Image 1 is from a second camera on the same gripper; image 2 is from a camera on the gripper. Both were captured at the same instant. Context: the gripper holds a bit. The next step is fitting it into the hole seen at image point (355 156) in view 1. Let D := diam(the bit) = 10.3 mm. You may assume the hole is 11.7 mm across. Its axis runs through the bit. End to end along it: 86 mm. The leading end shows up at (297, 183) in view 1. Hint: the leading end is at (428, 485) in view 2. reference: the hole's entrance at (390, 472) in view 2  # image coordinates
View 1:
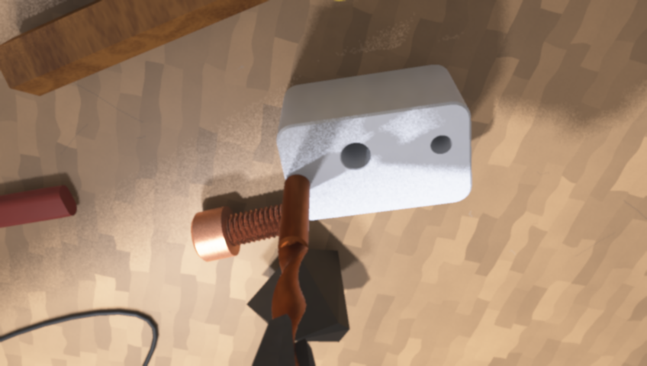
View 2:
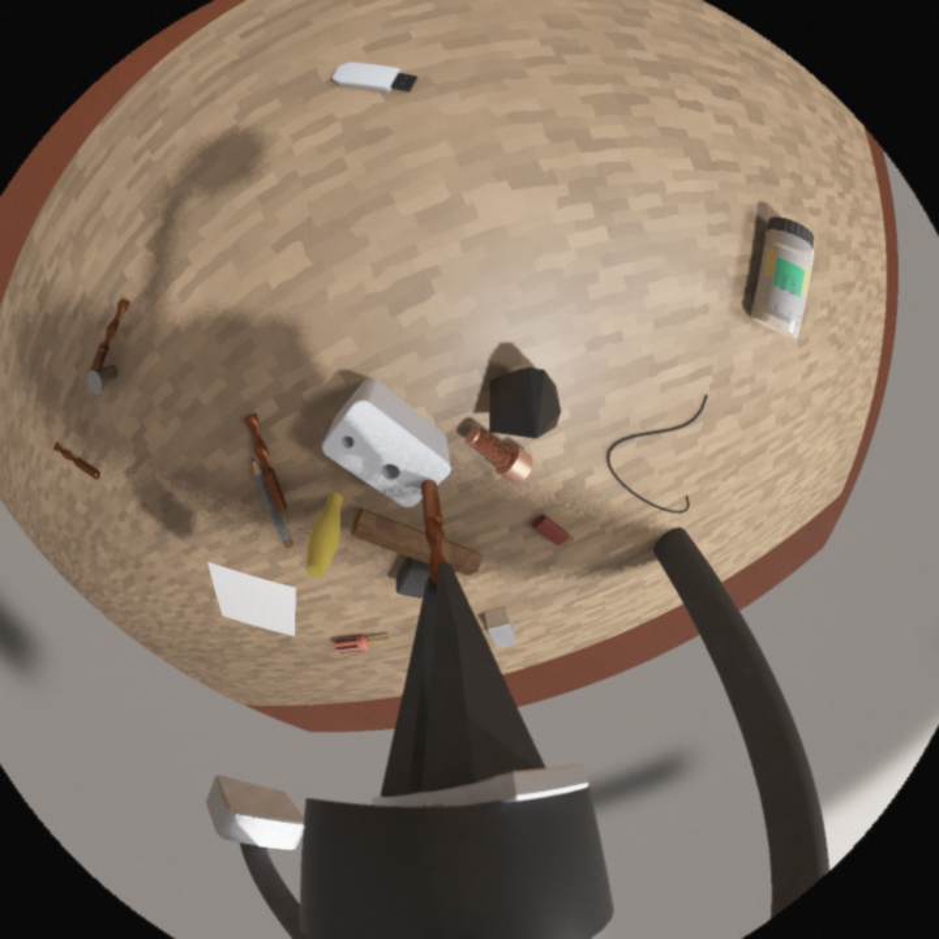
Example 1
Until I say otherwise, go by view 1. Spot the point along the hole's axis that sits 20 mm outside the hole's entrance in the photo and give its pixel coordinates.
(358, 184)
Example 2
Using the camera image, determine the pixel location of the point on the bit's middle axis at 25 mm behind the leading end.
(294, 223)
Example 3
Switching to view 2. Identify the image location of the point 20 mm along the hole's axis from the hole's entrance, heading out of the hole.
(388, 491)
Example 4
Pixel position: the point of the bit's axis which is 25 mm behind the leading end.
(431, 509)
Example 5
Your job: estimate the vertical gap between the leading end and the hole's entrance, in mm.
0.4 mm
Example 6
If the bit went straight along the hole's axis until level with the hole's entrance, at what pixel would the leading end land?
(428, 484)
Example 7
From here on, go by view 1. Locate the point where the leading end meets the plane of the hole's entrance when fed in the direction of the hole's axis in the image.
(297, 182)
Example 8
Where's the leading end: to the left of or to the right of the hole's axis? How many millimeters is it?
left, 22.8 mm
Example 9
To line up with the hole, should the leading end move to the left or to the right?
right
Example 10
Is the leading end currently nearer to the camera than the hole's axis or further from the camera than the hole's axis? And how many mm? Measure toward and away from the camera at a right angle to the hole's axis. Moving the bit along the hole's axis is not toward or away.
further, 12.2 mm
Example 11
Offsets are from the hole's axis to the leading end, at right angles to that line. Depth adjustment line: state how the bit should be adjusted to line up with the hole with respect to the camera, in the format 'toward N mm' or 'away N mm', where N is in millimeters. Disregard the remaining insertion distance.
toward 12.2 mm
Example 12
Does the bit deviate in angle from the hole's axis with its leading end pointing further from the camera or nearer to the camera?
nearer
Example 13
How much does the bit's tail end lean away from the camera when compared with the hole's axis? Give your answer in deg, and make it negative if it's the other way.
3.3
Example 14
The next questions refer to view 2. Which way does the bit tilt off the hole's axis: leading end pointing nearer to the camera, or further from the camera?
further
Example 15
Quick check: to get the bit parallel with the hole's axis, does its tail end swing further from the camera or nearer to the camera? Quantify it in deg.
further, 2.5°
